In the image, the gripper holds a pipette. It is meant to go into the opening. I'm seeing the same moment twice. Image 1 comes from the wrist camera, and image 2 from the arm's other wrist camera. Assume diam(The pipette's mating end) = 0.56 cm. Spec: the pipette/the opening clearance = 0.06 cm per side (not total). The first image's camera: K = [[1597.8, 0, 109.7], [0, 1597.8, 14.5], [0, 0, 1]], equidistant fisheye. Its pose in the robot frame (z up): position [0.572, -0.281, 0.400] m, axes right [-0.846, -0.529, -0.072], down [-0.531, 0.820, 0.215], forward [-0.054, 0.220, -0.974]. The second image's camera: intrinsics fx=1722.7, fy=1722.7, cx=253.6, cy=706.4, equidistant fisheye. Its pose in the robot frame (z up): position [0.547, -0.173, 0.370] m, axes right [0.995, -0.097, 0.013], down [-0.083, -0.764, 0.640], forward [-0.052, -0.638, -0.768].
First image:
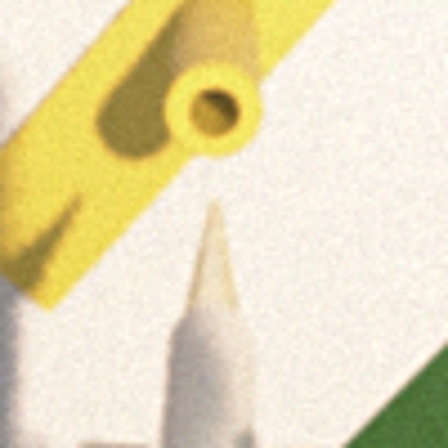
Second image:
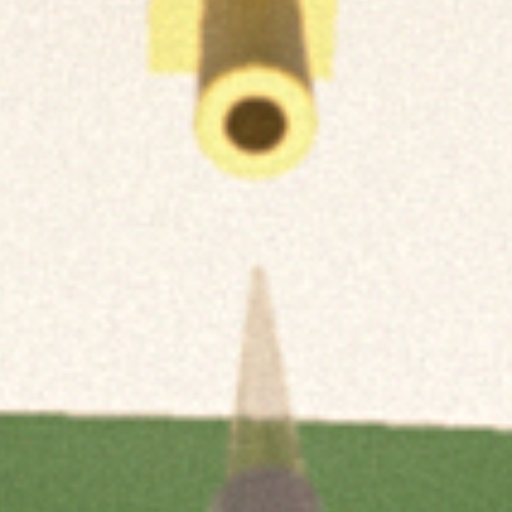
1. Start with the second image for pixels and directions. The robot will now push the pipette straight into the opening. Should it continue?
Yes. It's lined up and straight, so guide it straight in.

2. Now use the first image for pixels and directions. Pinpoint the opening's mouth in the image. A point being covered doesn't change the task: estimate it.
(214, 112)

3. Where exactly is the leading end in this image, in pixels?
(215, 202)

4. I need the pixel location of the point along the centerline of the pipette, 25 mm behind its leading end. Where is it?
(212, 292)

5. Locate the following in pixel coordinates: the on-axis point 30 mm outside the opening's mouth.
(212, 188)

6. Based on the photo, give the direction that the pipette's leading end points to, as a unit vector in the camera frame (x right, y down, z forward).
[0.07, -0.21, 0.97]

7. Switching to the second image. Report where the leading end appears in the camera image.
(257, 271)

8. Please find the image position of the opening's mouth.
(255, 125)

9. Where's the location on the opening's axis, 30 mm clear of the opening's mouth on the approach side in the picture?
(260, 246)

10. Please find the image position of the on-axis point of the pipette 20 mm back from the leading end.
(261, 388)

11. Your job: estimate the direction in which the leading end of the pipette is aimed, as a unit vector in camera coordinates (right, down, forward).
[-0.01, -0.64, 0.77]

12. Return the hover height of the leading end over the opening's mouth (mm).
34.6

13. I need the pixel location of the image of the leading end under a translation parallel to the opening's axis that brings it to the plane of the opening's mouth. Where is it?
(252, 126)

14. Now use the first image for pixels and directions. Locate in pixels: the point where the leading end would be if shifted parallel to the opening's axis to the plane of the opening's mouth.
(217, 113)
